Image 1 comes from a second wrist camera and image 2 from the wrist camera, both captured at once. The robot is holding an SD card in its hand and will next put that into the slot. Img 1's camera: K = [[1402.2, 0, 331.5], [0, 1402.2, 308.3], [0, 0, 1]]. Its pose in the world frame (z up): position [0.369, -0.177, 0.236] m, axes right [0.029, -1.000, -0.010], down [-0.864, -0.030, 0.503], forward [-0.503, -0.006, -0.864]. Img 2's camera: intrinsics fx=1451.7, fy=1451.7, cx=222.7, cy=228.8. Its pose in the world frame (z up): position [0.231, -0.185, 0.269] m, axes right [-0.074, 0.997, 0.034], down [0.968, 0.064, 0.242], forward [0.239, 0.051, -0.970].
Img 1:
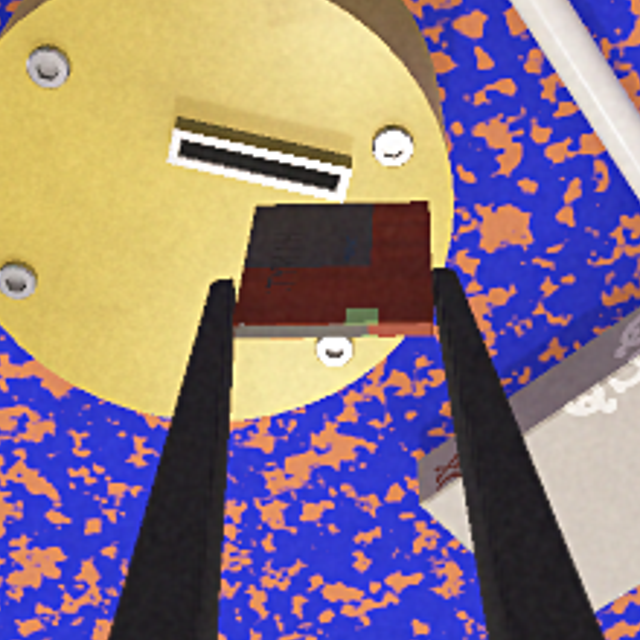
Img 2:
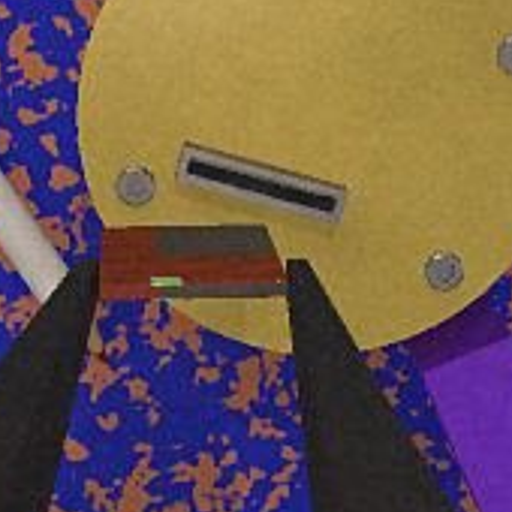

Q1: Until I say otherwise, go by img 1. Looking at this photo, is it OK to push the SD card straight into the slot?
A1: Not yet. Twist the SD card 16° clockwise, as seen from its tail end. Move the SD card 12.4 mm left and 3.9 mm away from the camera. Then push it straight in.
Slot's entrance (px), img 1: [259, 166]
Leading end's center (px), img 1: [342, 209]
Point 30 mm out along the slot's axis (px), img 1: [247, 259]
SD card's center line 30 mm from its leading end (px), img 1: [333, 322]
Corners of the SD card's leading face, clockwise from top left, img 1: [255, 204], [429, 200], [429, 214], [256, 217]
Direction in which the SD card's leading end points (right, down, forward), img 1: [0.04, -0.51, 0.86]
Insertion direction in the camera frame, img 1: [0.01, -0.50, 0.86]
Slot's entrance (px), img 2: [262, 186]
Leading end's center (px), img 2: [183, 232]
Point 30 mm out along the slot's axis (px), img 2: [275, 231]
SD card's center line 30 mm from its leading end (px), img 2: [193, 287]
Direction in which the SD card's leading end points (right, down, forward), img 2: [-0.07, -0.23, 0.97]
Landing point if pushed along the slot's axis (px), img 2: [182, 201]
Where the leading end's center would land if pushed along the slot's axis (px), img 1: [343, 148]
